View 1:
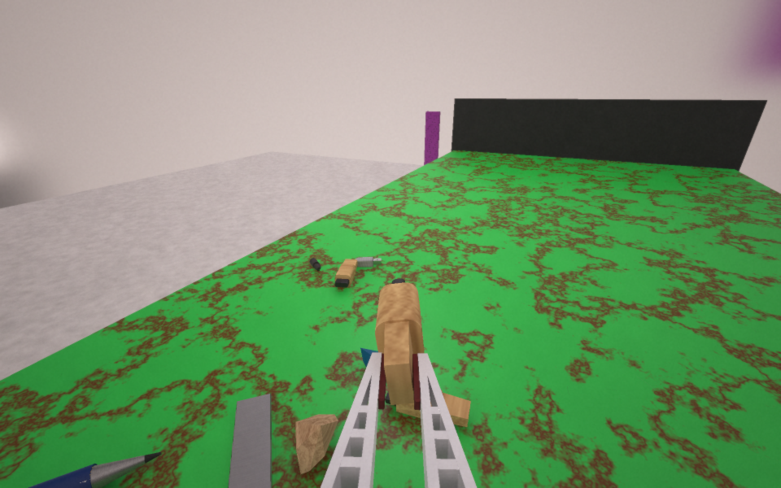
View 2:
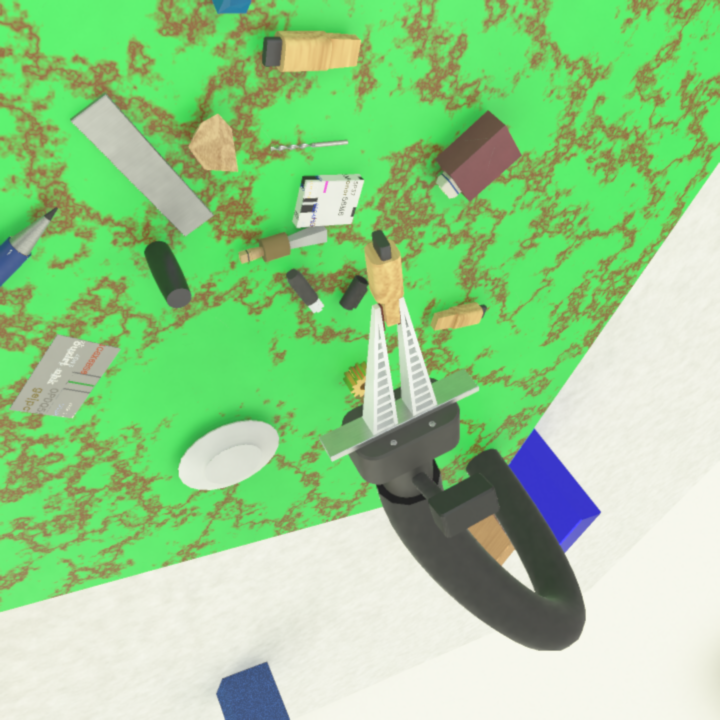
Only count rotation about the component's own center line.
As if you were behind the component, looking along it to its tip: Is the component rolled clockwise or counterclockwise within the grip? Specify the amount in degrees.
Counterclockwise, 7.6°
